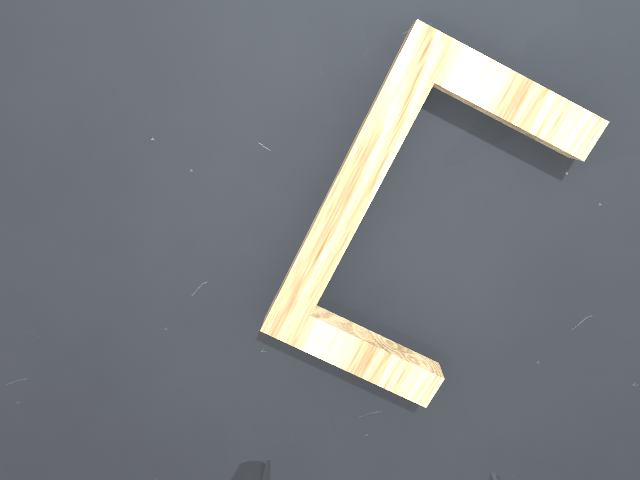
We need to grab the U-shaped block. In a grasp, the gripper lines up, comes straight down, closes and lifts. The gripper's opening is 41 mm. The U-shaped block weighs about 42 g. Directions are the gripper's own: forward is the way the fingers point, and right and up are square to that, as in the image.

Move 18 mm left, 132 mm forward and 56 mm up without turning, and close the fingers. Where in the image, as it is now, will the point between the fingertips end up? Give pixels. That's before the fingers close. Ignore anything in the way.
(320, 129)

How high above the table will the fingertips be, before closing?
8 mm

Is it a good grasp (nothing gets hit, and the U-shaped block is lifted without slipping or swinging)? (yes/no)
no

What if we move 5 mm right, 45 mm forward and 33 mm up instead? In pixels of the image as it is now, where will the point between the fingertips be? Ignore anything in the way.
(394, 244)

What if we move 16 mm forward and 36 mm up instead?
(384, 270)

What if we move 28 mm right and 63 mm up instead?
(588, 143)

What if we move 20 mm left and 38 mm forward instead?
(290, 368)

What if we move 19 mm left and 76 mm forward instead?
(305, 310)
